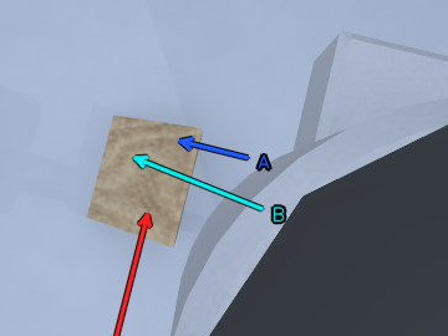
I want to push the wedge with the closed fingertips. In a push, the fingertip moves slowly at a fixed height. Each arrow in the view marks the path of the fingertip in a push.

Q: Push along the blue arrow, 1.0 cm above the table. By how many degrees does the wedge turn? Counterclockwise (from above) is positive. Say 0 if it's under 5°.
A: 16
